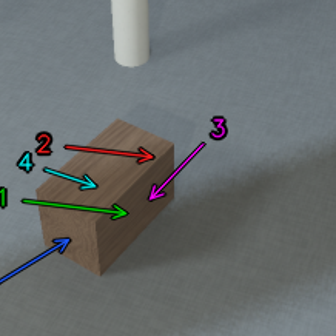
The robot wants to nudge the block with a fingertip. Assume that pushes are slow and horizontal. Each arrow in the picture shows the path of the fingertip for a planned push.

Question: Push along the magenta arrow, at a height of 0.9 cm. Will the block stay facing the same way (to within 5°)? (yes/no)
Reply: no
